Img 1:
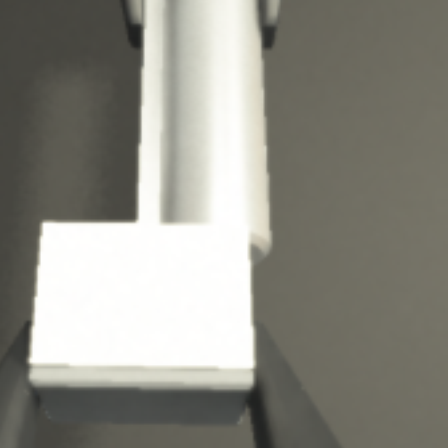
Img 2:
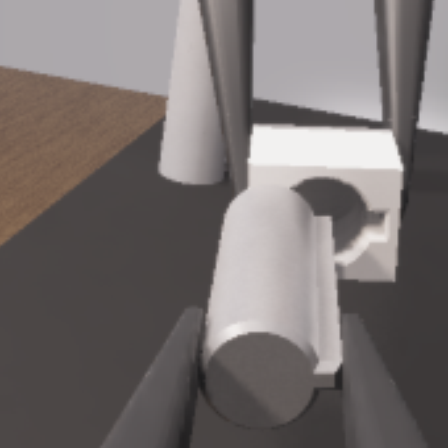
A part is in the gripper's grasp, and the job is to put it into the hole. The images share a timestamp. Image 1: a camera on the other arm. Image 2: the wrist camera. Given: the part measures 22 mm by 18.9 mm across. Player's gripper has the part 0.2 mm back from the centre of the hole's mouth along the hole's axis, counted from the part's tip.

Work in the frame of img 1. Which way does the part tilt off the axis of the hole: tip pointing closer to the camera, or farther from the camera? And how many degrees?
0°
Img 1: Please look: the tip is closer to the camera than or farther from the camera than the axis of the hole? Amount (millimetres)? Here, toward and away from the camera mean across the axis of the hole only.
0.8 mm farther
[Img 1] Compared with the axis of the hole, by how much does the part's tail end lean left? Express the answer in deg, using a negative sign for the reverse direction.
0
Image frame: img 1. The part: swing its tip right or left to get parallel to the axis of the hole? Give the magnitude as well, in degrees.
0°
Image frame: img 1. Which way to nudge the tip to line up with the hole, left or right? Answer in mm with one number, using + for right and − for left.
-10.9
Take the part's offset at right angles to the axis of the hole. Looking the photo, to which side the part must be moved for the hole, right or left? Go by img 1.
Left
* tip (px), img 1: [212, 255]
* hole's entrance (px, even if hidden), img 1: [146, 254]
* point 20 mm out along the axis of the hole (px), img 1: [148, 145]
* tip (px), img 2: [270, 224]
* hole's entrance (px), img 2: [323, 223]
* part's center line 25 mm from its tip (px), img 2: [265, 286]
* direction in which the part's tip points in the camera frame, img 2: [0.03, -0.23, 0.97]
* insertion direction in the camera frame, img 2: [0.02, -0.24, 0.97]
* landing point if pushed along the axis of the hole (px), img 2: [270, 224]
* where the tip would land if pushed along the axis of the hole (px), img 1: [212, 256]
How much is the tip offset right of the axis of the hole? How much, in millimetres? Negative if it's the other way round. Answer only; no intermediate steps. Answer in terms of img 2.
-10.9
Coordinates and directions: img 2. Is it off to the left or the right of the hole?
left
